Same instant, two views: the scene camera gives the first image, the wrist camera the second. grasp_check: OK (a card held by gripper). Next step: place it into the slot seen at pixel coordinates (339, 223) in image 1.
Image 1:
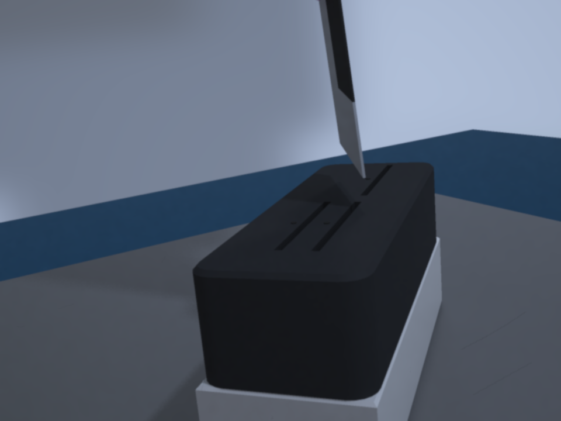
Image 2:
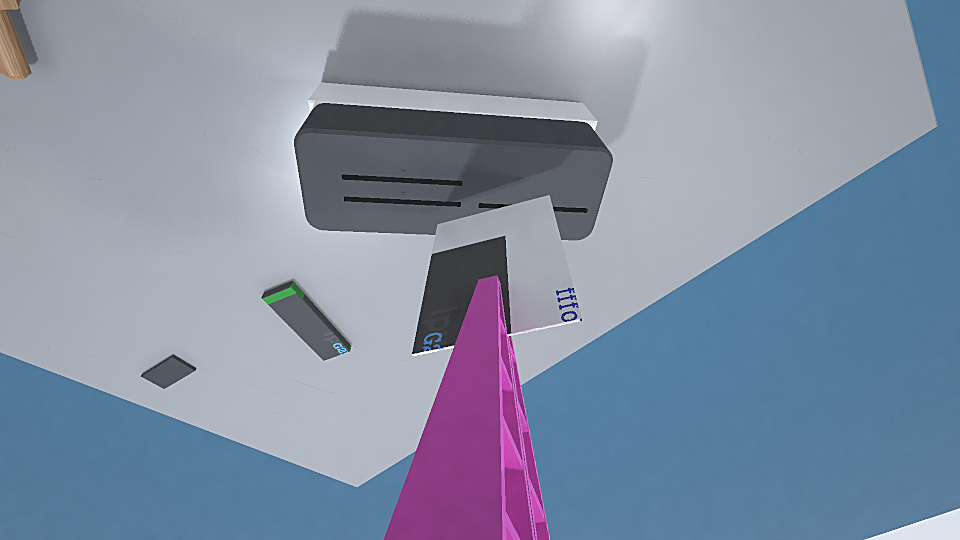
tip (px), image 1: (351, 159)
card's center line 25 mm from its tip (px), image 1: (342, 93)
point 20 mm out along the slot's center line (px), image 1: (334, 162)
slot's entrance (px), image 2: (403, 201)
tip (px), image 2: (492, 210)
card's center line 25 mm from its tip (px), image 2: (492, 237)
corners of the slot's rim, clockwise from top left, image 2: (343, 196), (461, 202), (460, 206), (344, 201)
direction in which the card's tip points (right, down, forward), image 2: [0.02, -0.57, 0.82]
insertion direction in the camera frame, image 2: [-0.08, -0.61, 0.79]
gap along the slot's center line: 13 mm
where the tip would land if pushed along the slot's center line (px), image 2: (489, 197)
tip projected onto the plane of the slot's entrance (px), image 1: (353, 192)

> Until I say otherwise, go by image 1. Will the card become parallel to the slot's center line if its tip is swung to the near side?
yes

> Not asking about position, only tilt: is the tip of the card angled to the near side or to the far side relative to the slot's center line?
far side

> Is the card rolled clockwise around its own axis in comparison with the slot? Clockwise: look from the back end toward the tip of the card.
no

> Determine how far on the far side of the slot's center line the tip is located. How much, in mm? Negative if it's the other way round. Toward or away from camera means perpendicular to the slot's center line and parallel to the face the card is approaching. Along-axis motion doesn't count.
42

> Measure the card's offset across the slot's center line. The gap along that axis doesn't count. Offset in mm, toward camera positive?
-42 mm
